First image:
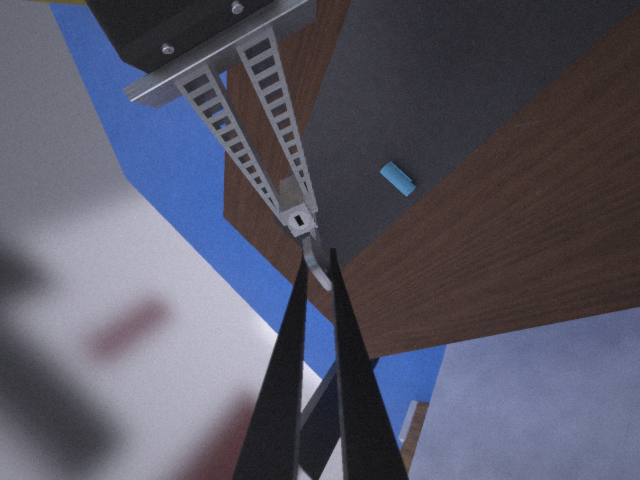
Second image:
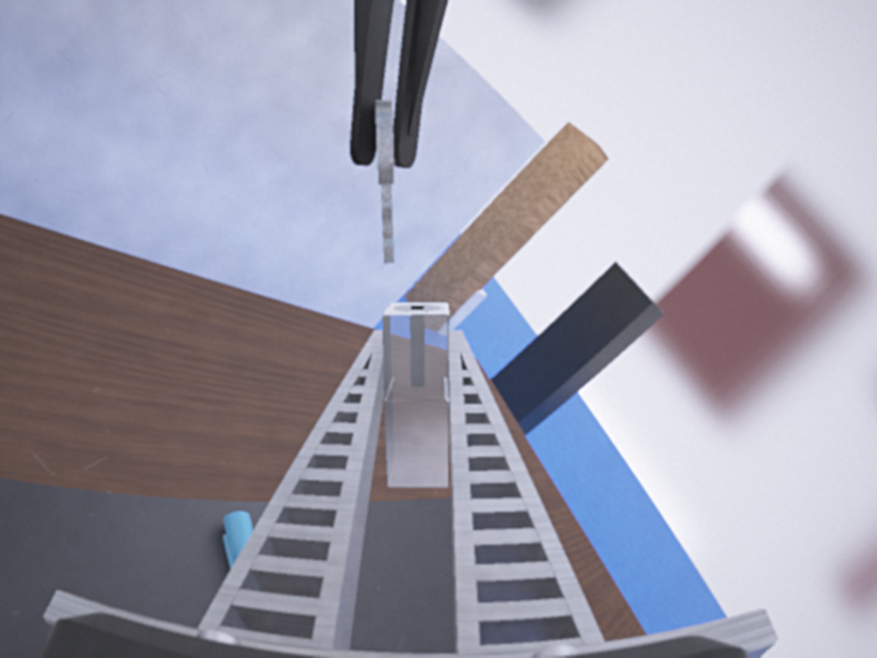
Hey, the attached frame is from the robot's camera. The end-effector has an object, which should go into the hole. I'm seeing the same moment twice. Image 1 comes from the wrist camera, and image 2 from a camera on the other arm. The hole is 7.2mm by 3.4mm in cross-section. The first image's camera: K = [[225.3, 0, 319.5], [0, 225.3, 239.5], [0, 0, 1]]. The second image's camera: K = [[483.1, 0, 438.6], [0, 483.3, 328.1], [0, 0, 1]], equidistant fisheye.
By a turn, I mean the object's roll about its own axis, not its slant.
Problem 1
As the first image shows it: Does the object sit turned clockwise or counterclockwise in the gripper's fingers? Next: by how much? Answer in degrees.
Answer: Counterclockwise, 30°

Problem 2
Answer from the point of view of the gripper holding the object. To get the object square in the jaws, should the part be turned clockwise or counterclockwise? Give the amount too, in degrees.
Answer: Clockwise, 30°
